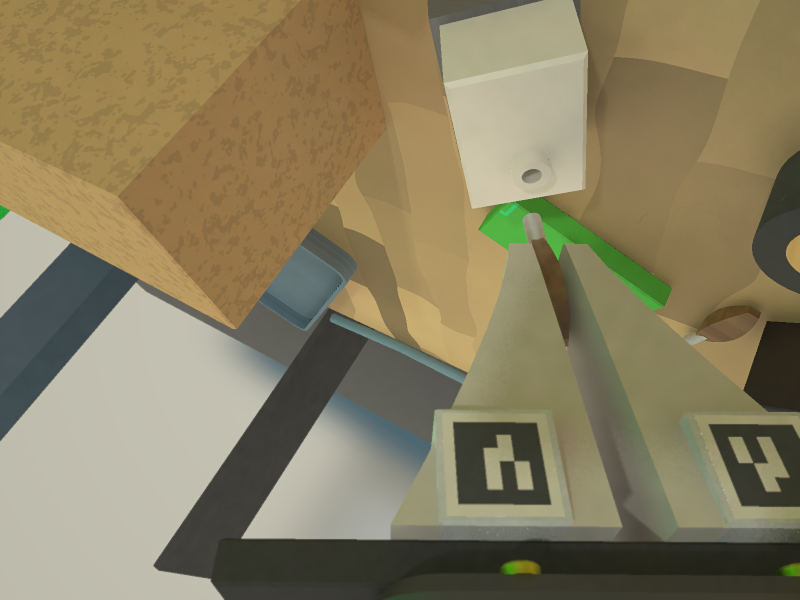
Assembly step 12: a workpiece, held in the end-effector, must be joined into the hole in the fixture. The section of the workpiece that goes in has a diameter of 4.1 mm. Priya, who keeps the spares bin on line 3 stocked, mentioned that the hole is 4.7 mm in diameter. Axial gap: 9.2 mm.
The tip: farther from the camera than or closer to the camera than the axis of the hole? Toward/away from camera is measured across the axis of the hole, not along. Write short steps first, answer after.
Tip at (531,218), hole at (531,176)
Gap along the axis ≈ 9.2 mm
Pushed straight in, it lands at (526,189)
Its miss has a component of 11.5 px farther from the camera
Scale that way ≈ 2.91 px/mm
Offset = 11.5 / 2.91 = 4.0 mm
Answer: farther
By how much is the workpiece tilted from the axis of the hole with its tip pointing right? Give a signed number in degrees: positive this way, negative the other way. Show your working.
Tip at (531,218)
20 mm back along its center line: (549,290)
If it were straight, that would be at (543,289)
The difference has a component of 5.6 px right
At about 4.84 px/mm, that's 5.6 / 4.84 = 1.2 mm
Its back end leans asin(1.2 / 20) = 3° that way, so its tip points left
Answer: -3
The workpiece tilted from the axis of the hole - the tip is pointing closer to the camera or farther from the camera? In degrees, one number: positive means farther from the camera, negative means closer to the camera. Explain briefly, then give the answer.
If it were straight, the workpiece would be seen about 50° from end-on
It's seen about 53° from end-on
Its back end leans 53 - 50 = 3° farther from the camera, so its tip points closer to the camera
Answer: -3
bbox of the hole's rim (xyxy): [521, 169, 541, 183]
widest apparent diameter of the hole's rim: 21 px
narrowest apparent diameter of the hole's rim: 14 px
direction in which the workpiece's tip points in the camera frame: [-0.07, -0.85, 0.52]
